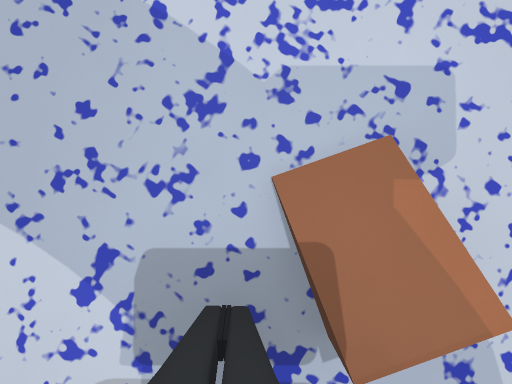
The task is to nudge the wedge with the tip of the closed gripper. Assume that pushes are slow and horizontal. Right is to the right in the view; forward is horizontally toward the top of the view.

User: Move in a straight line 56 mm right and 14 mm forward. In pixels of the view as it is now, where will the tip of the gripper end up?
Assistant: [378, 276]

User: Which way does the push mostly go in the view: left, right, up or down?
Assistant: right

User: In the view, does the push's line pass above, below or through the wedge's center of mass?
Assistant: Below it

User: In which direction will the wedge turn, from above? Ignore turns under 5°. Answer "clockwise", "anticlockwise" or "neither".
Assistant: anticlockwise

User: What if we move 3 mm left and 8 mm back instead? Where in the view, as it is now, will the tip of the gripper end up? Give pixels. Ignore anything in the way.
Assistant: [220, 337]
